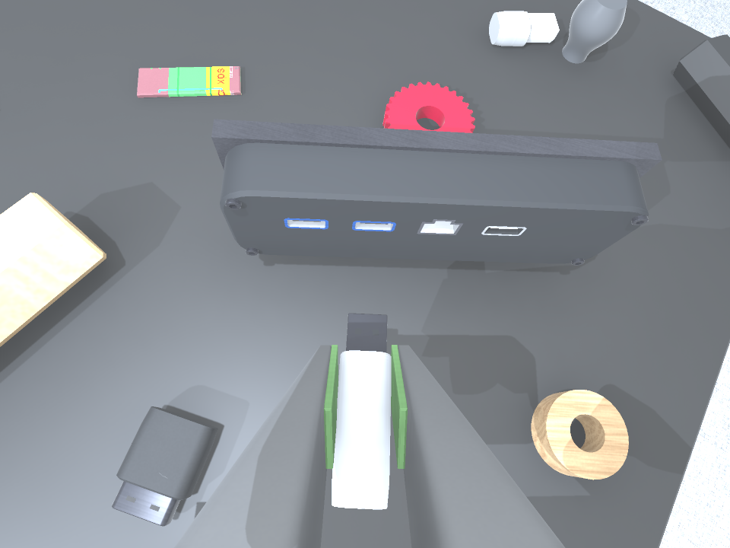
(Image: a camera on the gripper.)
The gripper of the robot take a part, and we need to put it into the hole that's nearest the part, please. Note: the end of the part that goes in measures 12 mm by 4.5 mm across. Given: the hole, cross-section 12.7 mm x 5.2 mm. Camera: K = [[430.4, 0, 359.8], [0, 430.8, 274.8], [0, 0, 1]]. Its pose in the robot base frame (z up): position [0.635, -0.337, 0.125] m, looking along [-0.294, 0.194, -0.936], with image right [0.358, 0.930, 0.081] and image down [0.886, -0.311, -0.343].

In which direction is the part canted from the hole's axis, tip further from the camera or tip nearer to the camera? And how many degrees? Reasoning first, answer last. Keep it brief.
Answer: Tip at [367, 315]
50 mm back along its center line: [359, 497]
If it were straight, that would be at [368, 496]
The difference has a component of 1.3 px nearer to the camera
At about 0.52 px/mm, that's 1.3 / 0.52 = 2.5 mm
Its tail end leans asin(2.5 / 50) = 3° that way, so its tip points further from the camera
So: further, 3 degrees
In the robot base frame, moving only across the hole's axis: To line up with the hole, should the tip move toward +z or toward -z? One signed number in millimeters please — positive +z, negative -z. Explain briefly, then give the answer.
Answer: Move to the right ≈ 2.3 mm, along [0.36, 0.93, 0.11]
Move further from the camera ≈ 2.8 mm, along [0.04, 0.10, -0.99]
z: 2.3 × 0.11 + 2.8 × -0.99 = -2.5 mm
So: -2.5
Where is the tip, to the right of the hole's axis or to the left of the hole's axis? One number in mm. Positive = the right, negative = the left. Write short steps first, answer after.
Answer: Tip at [367, 315], hole at [373, 226]
Gap along the axis ≈ 32.1 mm
Pushed straight in, it lands at [367, 222]
Its miss has a component of 6.7 px to the left
Scale that way ≈ 2.96 px/mm
Offset = 6.7 / 2.96 = 2.3 mm
So: -2.3
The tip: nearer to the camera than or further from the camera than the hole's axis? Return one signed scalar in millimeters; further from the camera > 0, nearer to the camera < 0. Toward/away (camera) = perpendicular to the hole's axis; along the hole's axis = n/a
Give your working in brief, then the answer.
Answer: Tip at [367, 315], hole at [373, 226]
Gap along the axis ≈ 32.1 mm
Pushed straight in, it lands at [367, 222]
Its miss has a component of 3.7 px nearer to the camera
Scale that way ≈ 1.35 px/mm
Offset = 3.7 / 1.35 = 2.7 mm
So: -2.7
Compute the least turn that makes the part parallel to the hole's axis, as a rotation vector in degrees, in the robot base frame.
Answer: [1, 2, 3]
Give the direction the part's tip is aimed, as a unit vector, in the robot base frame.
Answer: [-0.91, 0.41, -0.04]
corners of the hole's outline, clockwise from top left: [355, 222], [393, 223], [391, 230], [354, 229]
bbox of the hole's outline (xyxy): [354, 222, 393, 230]
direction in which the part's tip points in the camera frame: [0.05, -0.92, 0.39]
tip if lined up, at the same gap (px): [375, 318]
